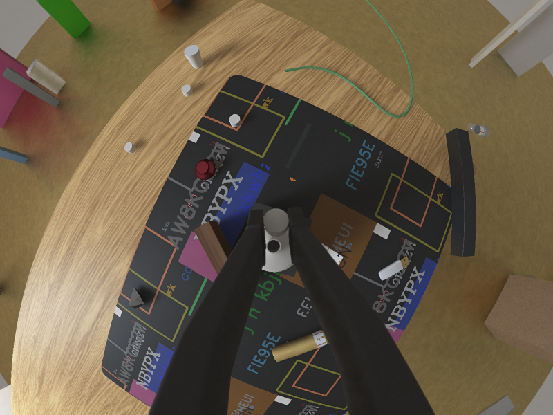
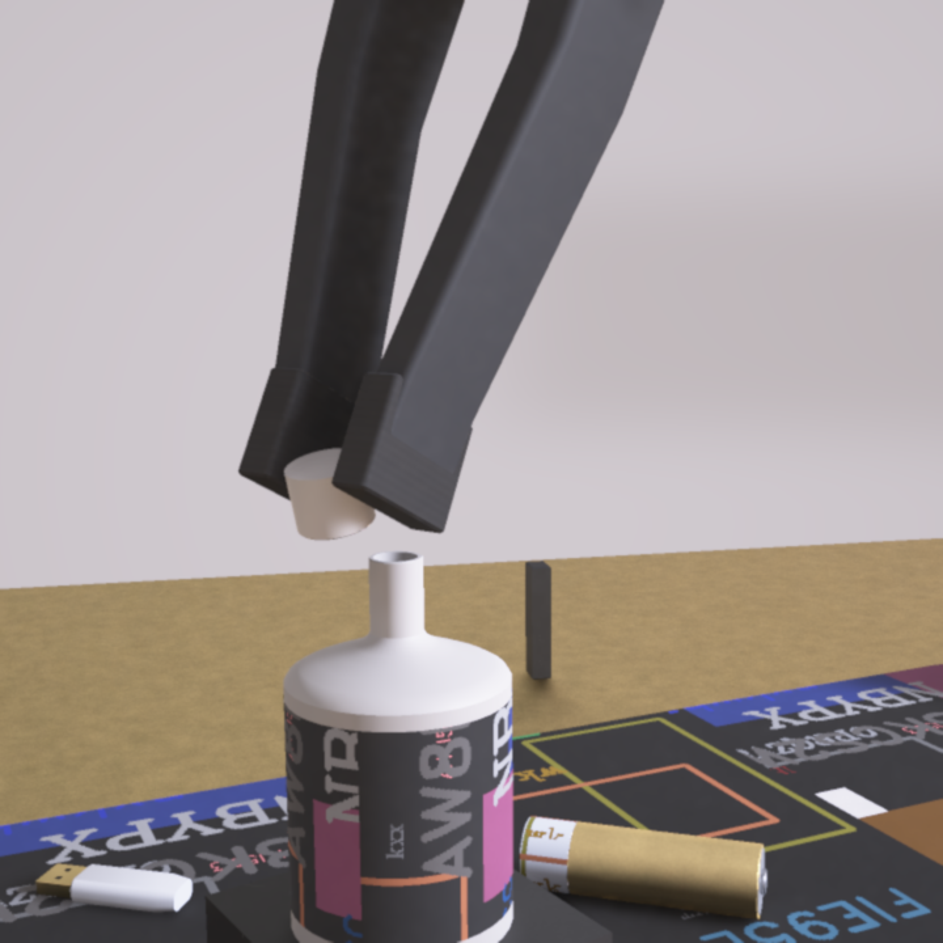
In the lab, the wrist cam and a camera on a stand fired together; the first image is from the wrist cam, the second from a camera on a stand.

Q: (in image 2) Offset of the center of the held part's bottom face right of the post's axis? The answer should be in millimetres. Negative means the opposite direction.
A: -11
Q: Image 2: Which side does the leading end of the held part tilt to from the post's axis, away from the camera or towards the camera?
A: away
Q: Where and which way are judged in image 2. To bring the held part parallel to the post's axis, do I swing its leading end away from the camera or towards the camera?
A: towards
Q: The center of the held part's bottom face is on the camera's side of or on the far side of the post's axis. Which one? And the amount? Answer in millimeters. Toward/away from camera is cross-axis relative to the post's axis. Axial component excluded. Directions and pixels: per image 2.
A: camera's side, 8 mm
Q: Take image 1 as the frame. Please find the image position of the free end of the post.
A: (273, 246)
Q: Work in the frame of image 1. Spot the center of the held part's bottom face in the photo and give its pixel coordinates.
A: (276, 225)
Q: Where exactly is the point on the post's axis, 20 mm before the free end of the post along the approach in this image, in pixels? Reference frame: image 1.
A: (273, 249)
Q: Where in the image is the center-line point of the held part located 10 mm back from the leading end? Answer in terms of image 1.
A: (276, 221)
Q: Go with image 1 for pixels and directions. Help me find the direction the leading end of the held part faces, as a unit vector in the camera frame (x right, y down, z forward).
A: [0.03, 0.34, 0.94]
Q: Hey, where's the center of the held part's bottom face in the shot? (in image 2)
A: (336, 523)
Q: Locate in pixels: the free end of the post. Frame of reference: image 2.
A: (395, 556)
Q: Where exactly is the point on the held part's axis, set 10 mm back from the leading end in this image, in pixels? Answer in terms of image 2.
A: (326, 471)
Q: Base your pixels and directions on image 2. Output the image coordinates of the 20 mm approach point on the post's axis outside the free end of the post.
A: (393, 450)
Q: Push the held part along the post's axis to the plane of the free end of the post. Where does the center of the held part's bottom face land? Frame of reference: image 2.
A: (337, 568)
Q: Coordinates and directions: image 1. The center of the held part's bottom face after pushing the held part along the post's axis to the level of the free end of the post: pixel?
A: (276, 225)
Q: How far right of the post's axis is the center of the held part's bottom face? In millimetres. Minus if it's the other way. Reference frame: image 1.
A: 2
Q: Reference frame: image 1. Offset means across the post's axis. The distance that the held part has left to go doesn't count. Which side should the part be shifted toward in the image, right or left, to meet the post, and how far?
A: Left, 2 mm
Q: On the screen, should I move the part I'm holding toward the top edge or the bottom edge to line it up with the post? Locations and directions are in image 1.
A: bottom
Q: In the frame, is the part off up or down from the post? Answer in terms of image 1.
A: up
